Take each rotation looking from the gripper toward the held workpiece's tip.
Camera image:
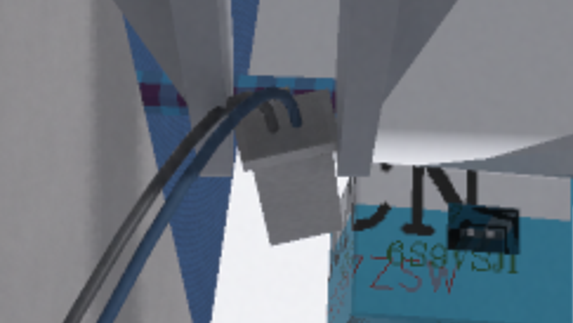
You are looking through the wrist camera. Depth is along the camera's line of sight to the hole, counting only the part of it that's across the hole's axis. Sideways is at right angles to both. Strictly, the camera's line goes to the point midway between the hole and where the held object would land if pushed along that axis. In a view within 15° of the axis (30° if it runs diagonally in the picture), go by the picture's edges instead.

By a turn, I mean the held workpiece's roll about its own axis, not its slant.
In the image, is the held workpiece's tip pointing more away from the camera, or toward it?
away
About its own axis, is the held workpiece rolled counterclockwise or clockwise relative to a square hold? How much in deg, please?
12° counterclockwise
